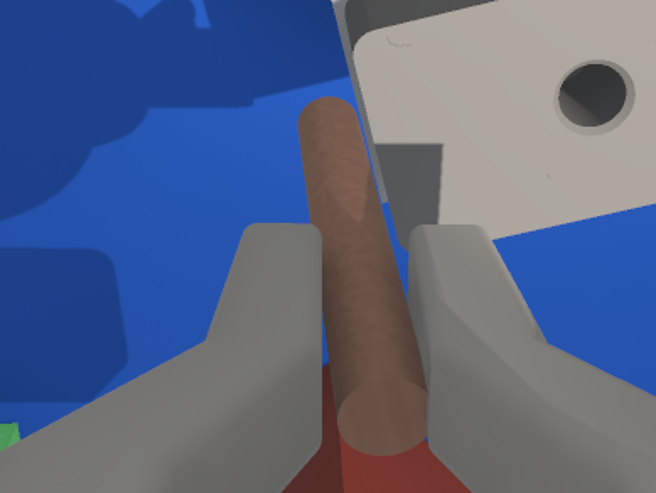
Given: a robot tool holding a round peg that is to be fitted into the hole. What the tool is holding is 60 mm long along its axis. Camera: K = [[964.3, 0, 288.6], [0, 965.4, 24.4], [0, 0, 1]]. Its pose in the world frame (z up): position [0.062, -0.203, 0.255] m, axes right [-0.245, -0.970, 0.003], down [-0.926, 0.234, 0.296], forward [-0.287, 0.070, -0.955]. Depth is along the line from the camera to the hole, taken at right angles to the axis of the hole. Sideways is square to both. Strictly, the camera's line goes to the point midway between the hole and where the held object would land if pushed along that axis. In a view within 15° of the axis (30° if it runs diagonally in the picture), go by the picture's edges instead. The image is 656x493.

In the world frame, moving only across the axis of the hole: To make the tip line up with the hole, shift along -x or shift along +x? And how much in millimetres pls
7.2 mm -x
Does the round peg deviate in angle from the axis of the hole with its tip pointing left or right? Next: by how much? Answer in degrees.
0.9° left
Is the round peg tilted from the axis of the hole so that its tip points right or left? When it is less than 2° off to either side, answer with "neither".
neither
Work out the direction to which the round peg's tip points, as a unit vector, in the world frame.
[0.08, 0.03, -1.00]
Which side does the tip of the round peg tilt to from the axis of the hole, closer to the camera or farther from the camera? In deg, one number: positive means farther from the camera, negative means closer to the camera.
-4.9
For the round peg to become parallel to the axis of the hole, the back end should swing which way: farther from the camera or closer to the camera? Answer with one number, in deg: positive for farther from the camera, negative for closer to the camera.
-4.9
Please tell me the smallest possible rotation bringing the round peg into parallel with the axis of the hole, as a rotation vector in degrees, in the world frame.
[-2, 5, 0]
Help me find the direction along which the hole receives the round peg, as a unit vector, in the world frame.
[0.00, 0.00, -1.00]
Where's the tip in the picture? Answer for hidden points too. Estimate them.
[327, 124]
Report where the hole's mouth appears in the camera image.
[594, 98]
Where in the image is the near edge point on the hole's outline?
[582, 69]
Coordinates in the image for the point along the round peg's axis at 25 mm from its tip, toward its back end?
[345, 213]
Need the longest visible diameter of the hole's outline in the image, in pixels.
70
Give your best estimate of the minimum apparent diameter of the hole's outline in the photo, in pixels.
62
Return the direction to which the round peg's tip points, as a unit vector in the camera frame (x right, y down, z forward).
[-0.05, -0.36, 0.93]
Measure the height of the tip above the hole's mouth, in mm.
3.0
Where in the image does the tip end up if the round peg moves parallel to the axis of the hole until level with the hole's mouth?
[327, 116]
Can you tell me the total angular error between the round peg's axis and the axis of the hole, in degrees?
5.0
